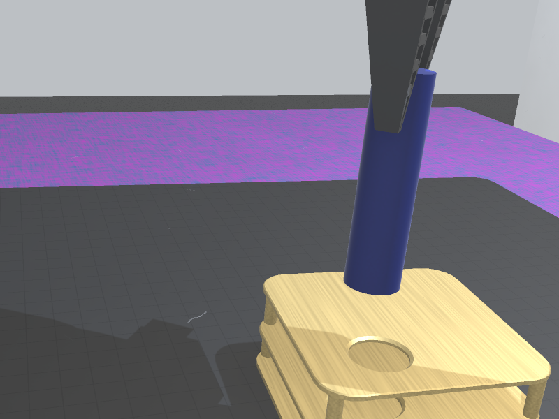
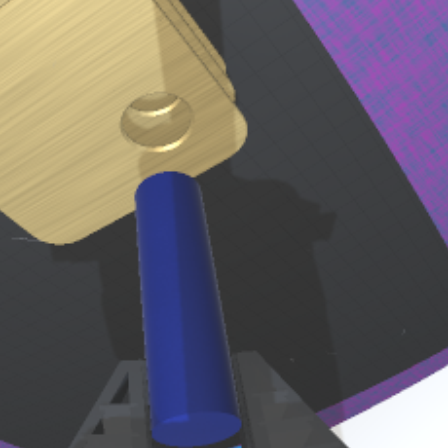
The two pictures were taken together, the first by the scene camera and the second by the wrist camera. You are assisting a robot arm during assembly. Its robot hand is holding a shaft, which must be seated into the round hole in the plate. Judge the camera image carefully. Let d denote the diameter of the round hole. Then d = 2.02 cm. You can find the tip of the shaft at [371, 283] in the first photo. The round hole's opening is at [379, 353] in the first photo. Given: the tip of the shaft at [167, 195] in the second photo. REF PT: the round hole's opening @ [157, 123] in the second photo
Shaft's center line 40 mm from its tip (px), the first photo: [390, 161]
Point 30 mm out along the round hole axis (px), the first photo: [392, 270]
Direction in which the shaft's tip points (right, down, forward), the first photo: [-0.10, 0.94, 0.31]
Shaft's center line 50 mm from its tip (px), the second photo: [187, 357]
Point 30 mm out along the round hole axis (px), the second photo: [170, 195]
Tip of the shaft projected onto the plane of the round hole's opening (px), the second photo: [157, 138]
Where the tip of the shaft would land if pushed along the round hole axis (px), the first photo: [361, 349]
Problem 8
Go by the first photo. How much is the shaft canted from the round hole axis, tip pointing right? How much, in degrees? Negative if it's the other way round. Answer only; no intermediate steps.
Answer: -0.5
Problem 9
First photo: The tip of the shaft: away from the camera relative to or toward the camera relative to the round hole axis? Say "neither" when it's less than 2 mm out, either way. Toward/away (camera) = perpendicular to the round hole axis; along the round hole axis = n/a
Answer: neither
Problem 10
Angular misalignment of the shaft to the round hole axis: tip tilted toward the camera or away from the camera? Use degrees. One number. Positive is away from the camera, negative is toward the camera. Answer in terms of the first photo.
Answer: -2.2
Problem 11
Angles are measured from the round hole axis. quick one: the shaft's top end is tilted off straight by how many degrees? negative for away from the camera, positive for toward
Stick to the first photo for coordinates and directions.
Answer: -2.2°
